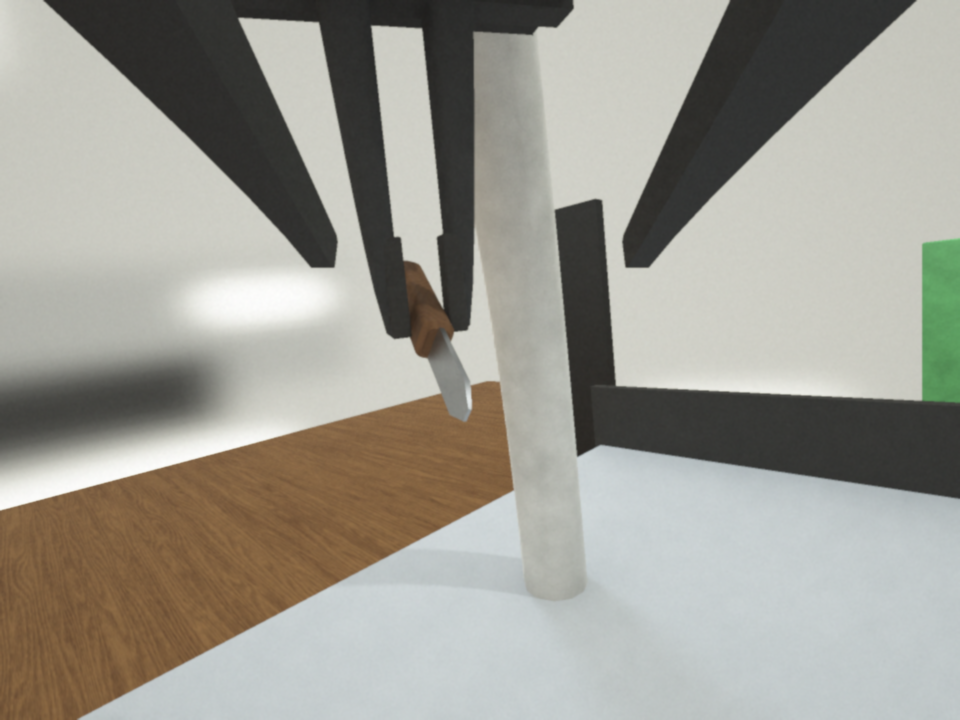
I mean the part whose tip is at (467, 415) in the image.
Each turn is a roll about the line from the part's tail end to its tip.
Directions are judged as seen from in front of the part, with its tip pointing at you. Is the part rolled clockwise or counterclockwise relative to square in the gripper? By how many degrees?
19° clockwise
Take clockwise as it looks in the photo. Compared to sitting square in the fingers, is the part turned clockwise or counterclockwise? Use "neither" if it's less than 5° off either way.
clockwise
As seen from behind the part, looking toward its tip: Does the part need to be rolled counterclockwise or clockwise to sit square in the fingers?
clockwise
